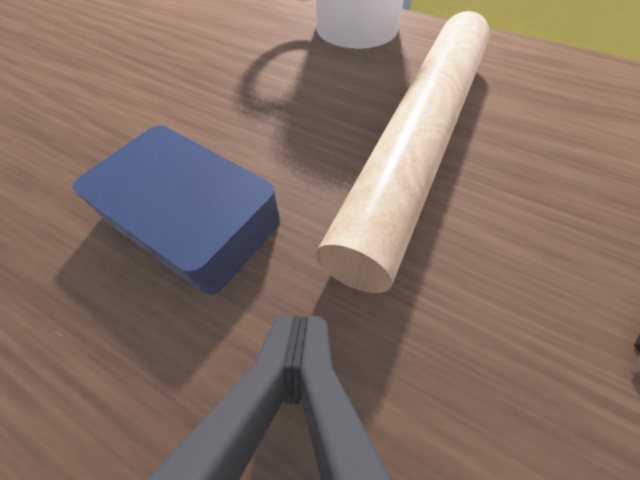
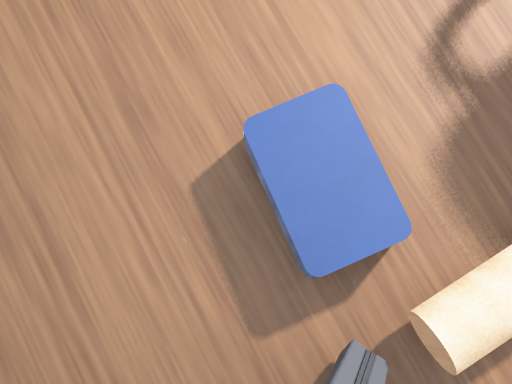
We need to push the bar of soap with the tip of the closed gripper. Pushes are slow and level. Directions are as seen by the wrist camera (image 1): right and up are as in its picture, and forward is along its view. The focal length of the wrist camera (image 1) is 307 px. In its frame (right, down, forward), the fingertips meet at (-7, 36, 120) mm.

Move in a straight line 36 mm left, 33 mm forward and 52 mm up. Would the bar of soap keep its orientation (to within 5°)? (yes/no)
no
